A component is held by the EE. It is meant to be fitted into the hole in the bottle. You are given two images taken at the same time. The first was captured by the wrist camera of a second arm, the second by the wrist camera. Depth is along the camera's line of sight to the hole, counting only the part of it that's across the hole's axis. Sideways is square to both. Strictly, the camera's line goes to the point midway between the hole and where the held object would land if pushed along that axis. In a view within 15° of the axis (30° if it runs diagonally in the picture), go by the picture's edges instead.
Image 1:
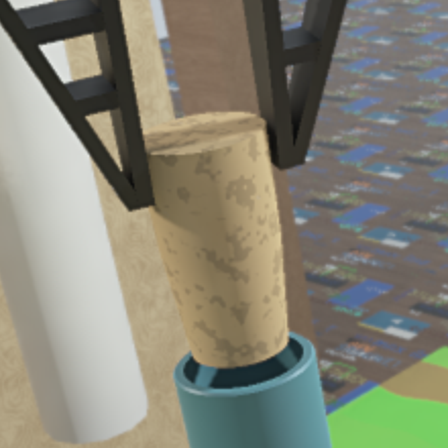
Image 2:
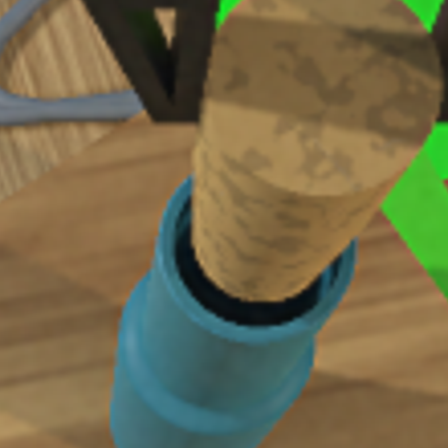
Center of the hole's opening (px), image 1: (243, 360)
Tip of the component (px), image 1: (240, 345)
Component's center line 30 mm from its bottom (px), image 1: (205, 164)
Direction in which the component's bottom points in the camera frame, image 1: [0.12, 0.87, 0.48]
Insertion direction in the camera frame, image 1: [0.13, 0.87, 0.48]
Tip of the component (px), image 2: (261, 235)
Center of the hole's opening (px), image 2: (257, 245)
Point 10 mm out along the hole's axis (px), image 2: (271, 212)
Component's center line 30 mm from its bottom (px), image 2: (312, 109)
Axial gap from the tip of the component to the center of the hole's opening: 3 mm
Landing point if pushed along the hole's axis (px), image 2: (258, 244)
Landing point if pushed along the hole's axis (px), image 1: (243, 360)

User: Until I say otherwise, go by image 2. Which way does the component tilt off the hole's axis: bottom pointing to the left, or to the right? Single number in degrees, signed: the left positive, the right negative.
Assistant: -1

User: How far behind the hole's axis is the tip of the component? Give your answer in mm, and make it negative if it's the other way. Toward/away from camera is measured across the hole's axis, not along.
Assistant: 0
